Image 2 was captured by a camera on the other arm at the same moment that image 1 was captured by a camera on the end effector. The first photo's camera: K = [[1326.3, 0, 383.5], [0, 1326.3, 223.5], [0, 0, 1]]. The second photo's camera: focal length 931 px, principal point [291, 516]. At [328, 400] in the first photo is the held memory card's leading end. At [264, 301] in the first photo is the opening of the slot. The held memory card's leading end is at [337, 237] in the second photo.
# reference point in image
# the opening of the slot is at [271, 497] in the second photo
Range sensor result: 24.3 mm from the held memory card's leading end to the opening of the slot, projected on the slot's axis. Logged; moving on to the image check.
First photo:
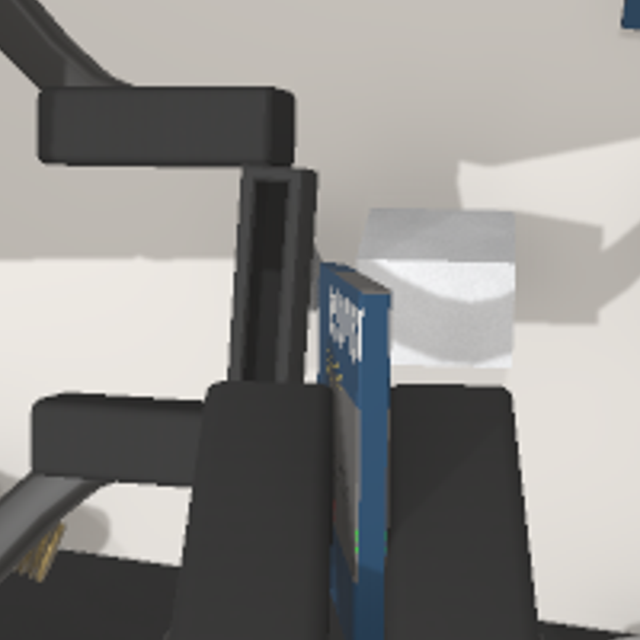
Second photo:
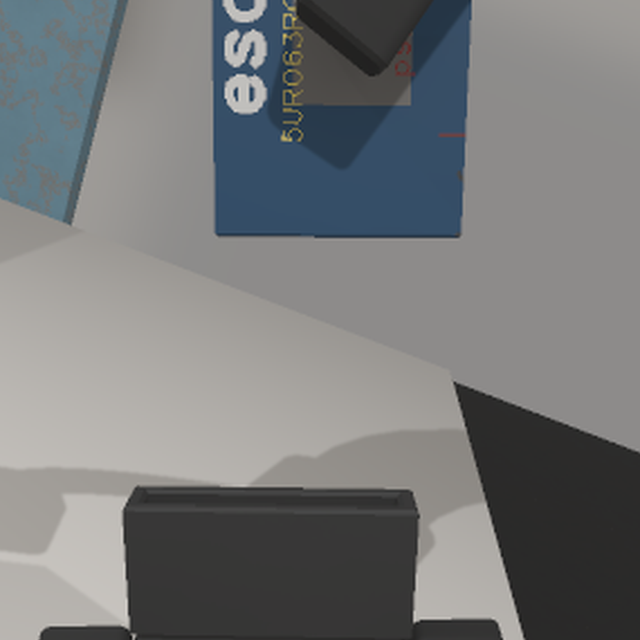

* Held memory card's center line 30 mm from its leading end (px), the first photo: [369, 473]
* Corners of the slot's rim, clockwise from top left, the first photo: [256, 180], [287, 183], [271, 421], [240, 419]
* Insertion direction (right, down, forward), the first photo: [0.01, -0.02, 1.00]
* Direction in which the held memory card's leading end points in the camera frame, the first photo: [-0.13, -0.03, 0.99]
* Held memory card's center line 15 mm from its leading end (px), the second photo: [340, 71]
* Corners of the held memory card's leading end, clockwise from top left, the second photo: [214, 235], [461, 237], [456, 238], [215, 236]
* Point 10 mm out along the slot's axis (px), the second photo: [271, 399]
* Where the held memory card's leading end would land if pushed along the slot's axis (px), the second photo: [331, 471]
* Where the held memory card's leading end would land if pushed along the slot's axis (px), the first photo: [339, 364]
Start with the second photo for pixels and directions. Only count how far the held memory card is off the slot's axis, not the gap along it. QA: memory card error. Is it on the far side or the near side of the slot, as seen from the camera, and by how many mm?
Far side, 8 mm
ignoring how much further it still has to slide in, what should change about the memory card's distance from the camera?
make it closer
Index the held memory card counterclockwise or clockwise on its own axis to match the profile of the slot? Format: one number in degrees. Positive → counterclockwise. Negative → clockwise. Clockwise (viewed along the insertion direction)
-3
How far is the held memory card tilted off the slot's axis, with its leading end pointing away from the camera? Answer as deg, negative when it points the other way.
-8
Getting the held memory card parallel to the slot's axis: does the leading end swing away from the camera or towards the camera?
Away
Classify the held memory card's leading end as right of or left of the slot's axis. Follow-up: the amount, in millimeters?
Right, 6 mm
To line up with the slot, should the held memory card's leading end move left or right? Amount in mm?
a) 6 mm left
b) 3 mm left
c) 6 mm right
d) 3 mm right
a
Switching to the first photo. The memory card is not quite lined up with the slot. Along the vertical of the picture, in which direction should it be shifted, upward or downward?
Upward
